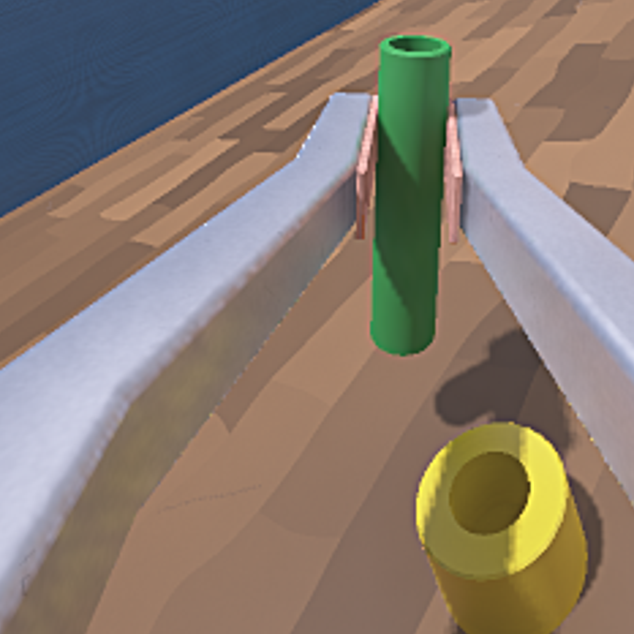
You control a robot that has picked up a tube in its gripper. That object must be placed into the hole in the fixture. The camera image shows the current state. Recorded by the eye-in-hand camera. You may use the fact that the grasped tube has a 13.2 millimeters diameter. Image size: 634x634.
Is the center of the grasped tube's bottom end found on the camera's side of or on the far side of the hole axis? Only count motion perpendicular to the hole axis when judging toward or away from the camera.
Far side
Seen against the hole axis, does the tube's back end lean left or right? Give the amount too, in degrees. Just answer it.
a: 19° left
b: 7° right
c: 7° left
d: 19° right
d
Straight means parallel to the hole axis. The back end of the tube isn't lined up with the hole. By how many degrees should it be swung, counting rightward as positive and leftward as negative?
-19°
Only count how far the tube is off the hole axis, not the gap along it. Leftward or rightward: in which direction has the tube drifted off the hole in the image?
Leftward
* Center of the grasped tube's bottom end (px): (402, 331)
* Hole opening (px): (489, 490)
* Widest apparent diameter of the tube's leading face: 65 px
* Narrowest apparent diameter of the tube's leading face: 46 px
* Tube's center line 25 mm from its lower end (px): (407, 220)
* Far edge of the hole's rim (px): (476, 456)
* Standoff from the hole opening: 10 mm
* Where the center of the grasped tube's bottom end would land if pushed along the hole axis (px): (416, 370)
